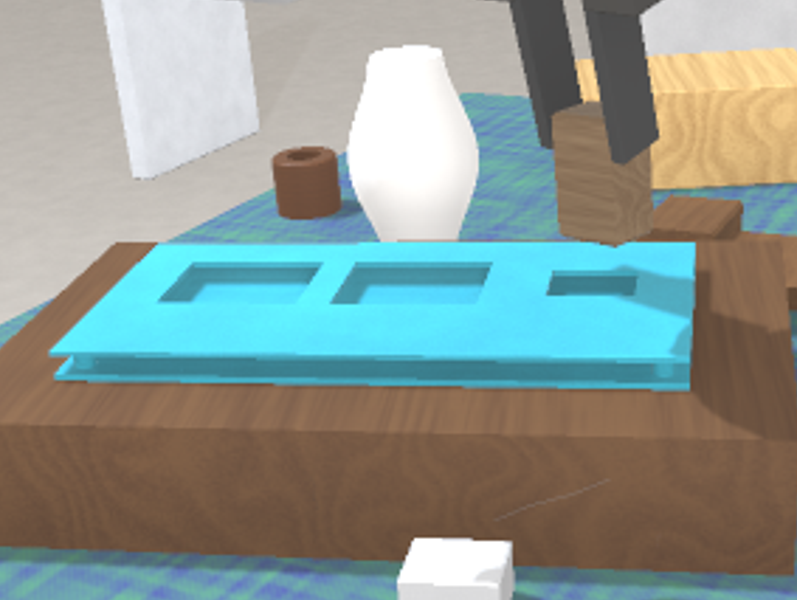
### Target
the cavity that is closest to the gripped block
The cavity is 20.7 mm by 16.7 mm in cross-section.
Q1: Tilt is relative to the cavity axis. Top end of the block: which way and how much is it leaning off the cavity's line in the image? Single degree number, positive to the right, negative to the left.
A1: -2°
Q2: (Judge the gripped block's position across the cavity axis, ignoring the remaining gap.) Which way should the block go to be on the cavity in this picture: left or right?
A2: left
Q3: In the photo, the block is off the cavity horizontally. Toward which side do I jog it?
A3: The left side
